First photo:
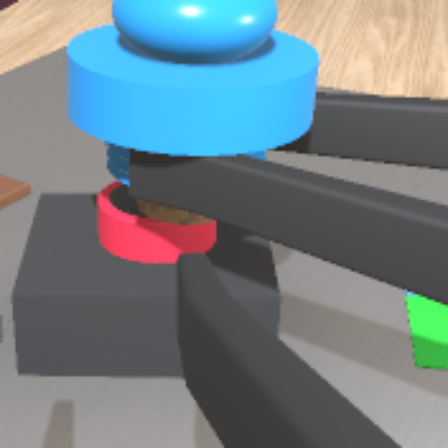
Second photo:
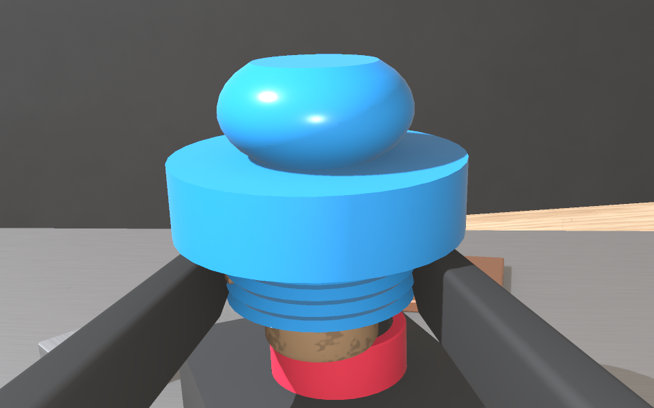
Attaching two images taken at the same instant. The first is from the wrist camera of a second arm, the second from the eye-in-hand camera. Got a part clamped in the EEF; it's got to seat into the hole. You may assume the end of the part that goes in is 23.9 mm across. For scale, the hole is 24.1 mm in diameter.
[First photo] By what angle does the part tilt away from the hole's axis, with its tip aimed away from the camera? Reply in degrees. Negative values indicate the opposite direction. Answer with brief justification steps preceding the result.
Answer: If it were straight, the part would be seen about 65° from end-on
It's seen about 65° from end-on
Its top leans 65 - 65 = 0°
Final answer: 0
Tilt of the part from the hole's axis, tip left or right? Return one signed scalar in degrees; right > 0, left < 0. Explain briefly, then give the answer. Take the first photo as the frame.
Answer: Tip at (183,205)
50 mm back along its center line: (194,3)
If it were straight, that would be at (186,3)
The difference has a component of 8.3 px right
At about 4.44 px/mm, that's 8.3 / 4.44 = 1.9 mm
Its top leans asin(1.9 / 50) = 2° that way, so its tip points left
Final answer: -2
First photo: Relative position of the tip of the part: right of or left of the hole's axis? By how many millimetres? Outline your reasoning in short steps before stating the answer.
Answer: Tip at (183,205), hole at (157,196)
Gap along the axis ≈ 0.6 mm
Pushed straight in, it lands at (183,207)
Its miss has a component of 26.0 px right
Scale that way ≈ 3.96 px/mm
Offset = 26.0 / 3.96 = 6.6 mm
Final answer: 6.6 mm right
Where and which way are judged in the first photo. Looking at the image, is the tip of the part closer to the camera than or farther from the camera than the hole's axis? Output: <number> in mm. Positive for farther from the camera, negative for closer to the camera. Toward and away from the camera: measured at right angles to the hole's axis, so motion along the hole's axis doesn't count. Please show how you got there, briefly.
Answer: The first photo: tip at (183,205), hole at (157,196)
The second photo: tip at (322,334), hole at (337,320)
Let g be the gap along the axis, d the offset away from the first photo's camera, and s the offset to the right in the first photo
s ≈ 6.6 mm
In the first photo it looks -2.0 mm out along the axis: 0.91 g + 0.42 d - 0.01 s = -2.0
In the second photo it looks -3.3 mm across the axis (right is positive): 0.94 d + 0.35 s = -3.3
Solving: g = 0.6 mm, d = -6.0 mm
Final answer: -6.0
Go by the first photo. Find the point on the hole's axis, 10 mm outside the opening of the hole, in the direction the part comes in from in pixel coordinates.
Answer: (157,160)
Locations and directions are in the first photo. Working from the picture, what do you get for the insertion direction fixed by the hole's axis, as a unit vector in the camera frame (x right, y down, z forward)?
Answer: [0.03, 0.89, 0.45]
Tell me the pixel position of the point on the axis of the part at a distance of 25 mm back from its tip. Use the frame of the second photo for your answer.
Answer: (318,223)
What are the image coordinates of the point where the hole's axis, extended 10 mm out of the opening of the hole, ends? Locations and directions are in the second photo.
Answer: (335,278)
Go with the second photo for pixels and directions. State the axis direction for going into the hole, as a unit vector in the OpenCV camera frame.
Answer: [0.04, 0.96, 0.27]
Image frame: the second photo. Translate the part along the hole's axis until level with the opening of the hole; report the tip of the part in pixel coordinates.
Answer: (322,337)
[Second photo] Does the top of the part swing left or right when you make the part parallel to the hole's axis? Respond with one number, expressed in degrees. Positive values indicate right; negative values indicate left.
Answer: -1
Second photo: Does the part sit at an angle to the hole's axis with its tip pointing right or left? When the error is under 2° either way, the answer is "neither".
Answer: neither
